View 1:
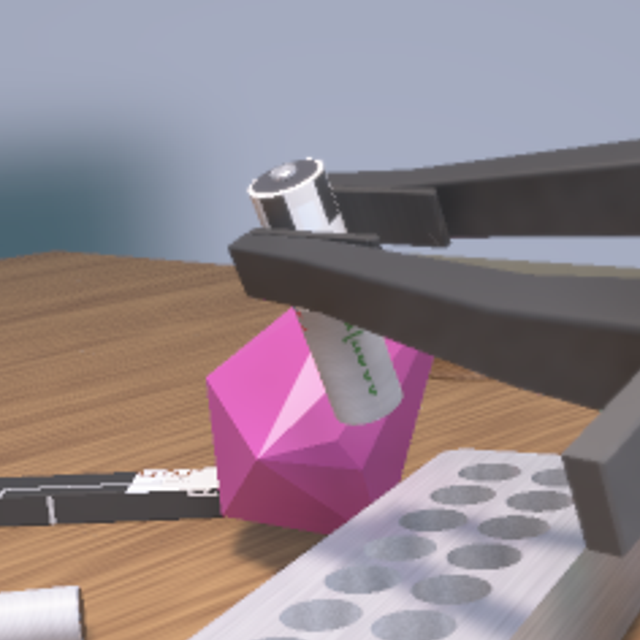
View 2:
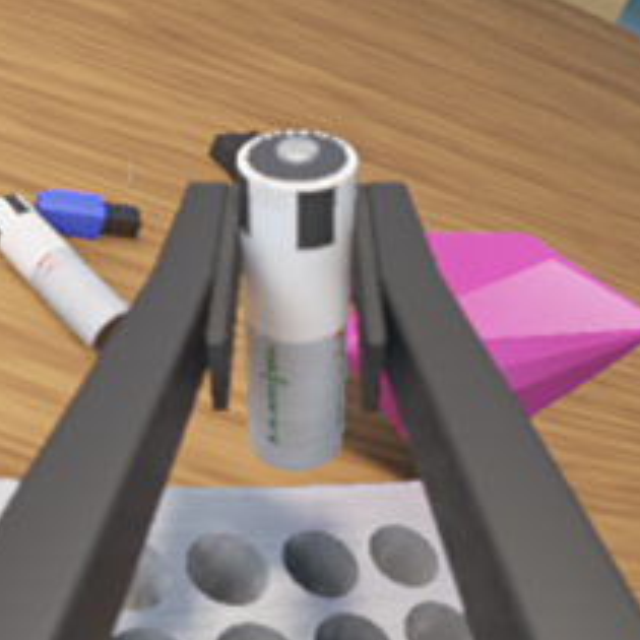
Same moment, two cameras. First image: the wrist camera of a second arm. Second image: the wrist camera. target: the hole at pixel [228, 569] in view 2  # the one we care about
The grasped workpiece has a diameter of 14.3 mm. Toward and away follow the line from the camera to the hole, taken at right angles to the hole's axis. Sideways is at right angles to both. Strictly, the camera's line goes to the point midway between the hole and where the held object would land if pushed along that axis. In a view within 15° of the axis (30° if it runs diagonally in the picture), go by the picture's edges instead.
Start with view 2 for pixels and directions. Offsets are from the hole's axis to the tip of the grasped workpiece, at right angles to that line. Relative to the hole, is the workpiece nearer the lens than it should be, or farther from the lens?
Farther
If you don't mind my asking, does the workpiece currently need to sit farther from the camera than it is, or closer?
closer
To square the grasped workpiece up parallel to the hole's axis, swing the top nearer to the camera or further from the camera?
Further
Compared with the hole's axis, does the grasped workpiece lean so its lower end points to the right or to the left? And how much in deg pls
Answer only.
Right, 20°
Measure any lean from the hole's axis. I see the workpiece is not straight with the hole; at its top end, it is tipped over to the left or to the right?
It is tipped to the left.
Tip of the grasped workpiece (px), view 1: (369, 405)
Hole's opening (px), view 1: (400, 547)
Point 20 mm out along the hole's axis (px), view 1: (395, 453)
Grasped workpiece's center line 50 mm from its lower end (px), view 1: (284, 176)
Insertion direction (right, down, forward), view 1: [0.06, 0.94, 0.33]
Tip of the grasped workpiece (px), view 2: (295, 438)
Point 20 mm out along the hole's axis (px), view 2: (270, 504)
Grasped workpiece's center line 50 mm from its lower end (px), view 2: (297, 155)
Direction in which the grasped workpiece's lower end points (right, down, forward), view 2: [0.00, 0.90, 0.43]
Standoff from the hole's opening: 28.9 mm
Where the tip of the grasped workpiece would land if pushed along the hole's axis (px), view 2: (232, 538)
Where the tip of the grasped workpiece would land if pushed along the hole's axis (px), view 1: (377, 541)
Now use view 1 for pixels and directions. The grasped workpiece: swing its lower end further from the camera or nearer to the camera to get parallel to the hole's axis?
Nearer
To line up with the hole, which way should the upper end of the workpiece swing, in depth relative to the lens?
Away from the lens
